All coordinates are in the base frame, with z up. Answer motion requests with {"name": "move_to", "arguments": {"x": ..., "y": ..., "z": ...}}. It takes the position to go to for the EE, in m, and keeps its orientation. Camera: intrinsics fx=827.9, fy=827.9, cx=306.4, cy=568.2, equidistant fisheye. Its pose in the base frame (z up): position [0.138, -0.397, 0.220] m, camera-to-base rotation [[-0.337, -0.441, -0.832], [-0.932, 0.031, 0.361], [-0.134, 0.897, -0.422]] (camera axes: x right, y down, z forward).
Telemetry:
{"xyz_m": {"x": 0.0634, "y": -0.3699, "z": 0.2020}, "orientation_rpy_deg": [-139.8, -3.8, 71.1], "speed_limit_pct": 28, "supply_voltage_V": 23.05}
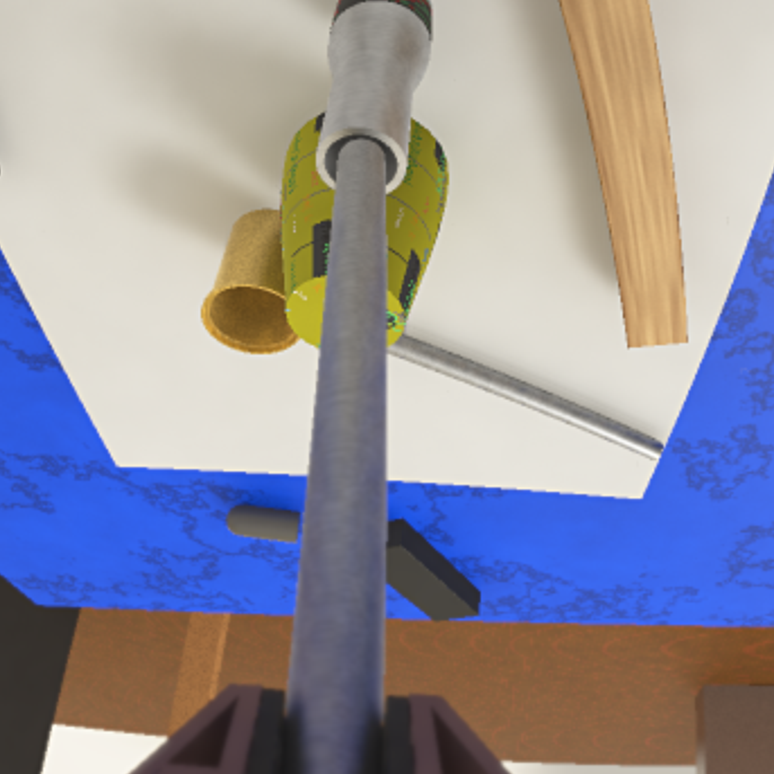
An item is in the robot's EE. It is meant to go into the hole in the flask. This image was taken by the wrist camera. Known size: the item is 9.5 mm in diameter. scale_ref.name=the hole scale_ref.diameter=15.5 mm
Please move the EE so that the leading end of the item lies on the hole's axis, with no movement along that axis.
{"name": "move_to", "arguments": {"x": 0.0589, "y": -0.3678, "z": 0.2020}}
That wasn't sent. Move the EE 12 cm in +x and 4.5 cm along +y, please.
{"name": "move_to", "arguments": {"x": 0.1834, "y": -0.3249, "z": 0.2020}}
